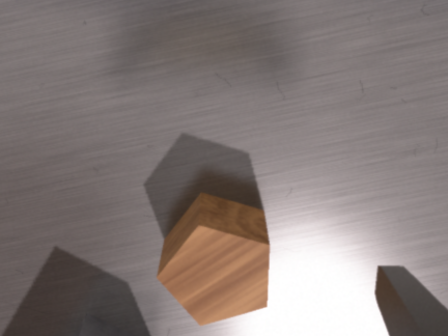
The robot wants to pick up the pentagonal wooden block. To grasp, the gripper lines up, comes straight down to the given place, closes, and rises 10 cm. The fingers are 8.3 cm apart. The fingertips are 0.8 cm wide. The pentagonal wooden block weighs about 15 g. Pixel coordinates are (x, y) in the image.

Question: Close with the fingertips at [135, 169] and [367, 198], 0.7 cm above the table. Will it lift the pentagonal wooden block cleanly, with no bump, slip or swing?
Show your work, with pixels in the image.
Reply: Way in: clear.
Between the pads: nothing. They close 0.5 cm to the side of it.
Answer: No.
